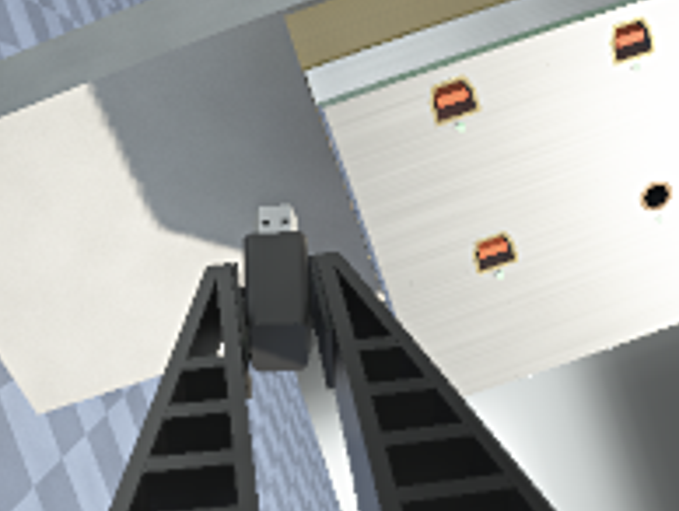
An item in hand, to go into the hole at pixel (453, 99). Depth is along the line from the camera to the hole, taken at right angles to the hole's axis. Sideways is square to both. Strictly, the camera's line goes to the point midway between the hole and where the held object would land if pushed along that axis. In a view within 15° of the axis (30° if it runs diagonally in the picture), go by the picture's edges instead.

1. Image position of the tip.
(275, 221)

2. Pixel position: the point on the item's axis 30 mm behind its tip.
(278, 324)

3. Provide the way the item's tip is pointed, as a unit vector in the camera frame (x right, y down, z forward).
[0.05, -0.62, 0.78]

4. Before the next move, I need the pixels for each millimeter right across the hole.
4.8

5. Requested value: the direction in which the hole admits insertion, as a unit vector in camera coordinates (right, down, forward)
[-0.04, -0.58, 0.81]

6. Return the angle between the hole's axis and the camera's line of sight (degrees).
30°

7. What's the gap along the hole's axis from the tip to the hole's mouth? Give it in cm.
2.48 cm

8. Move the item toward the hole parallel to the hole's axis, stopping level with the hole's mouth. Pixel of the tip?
(262, 158)

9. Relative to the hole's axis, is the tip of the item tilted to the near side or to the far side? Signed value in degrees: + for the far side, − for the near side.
0

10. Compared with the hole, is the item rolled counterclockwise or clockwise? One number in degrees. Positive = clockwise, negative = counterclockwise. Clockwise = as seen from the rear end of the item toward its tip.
+16

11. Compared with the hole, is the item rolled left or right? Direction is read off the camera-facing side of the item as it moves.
right

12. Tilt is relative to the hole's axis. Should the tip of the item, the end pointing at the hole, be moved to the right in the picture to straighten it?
No

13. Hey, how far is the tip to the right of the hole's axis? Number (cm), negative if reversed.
-4.14
